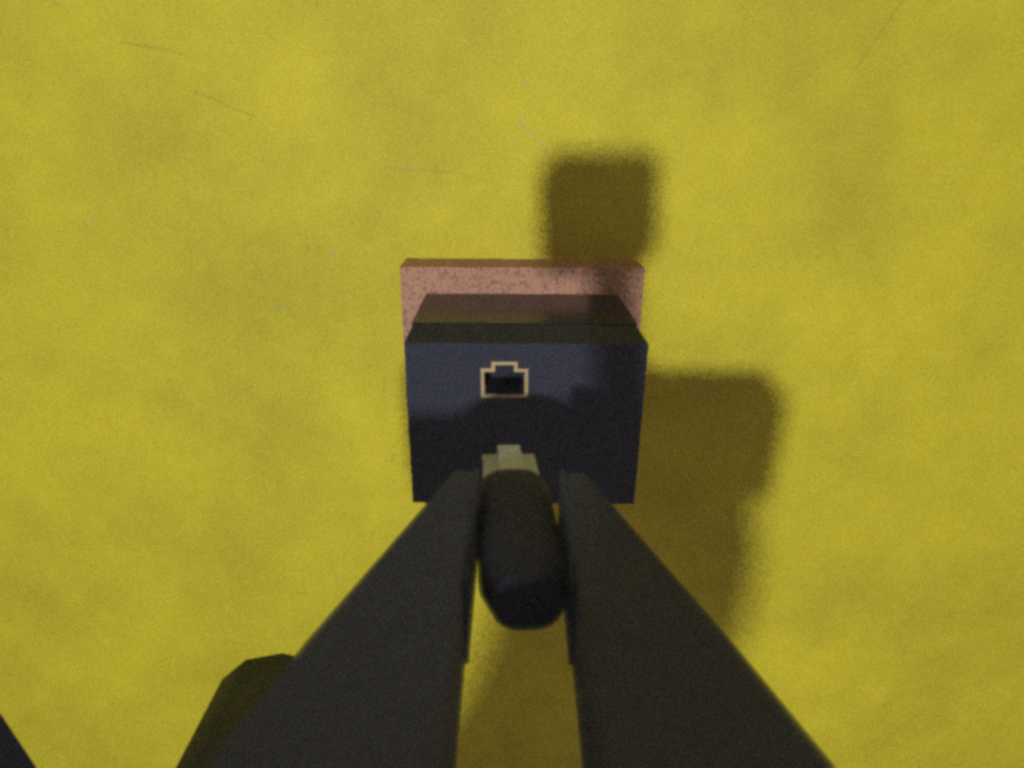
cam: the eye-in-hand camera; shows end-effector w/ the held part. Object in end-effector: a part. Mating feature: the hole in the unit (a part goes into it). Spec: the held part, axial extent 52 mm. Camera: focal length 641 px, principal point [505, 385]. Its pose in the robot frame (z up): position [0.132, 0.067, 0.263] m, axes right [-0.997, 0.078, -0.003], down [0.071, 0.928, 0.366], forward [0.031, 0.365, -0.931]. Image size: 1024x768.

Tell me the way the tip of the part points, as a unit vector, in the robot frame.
[0.06, 0.10, -0.99]

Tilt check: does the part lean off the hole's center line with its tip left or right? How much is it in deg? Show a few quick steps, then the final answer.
Tip at [508, 467]
50 mm back along its center line: [526, 594]
If it were straight, that would be at [508, 623]
The difference has a component of 17.5 px right
At about 6.49 px/mm, that's 17.5 / 6.49 = 2.7 mm
Its rear end leans asin(2.7 / 50) = 3° that way, so its tip points left
Final answer: 3 degrees left

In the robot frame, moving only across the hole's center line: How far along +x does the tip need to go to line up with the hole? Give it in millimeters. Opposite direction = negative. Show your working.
Move right ≈ -1.1 mm, along [-1.00, 0.08, 0.00]
Move to the far side ≈ 0.1 mm, along [0.08, 1.00, 0.00]
x: -1.1 × -1.0 + 0.1 × 0.08 = 1.1 mm
Final answer: 1.1

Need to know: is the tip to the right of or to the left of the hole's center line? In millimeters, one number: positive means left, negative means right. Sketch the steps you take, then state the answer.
Tip at [508, 467], hole at [504, 383]
Gap along the axis ≈ 53.1 mm
Pushed straight in, it lands at [507, 382]
Its miss has a component of 3.6 px right
Scale that way ≈ 3.28 px/mm
Offset = 3.6 / 3.28 = 1.1 mm
Final answer: -1.1

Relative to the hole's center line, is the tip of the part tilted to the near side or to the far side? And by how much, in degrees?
6 degrees to the far side

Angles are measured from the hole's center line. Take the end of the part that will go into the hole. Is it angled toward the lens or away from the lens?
Away from the lens

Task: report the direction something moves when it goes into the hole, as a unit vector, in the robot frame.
[0.00, 0.00, -1.00]
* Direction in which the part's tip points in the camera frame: [-0.05, -0.27, 0.96]
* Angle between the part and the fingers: 9 degrees
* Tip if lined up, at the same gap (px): [503, 467]
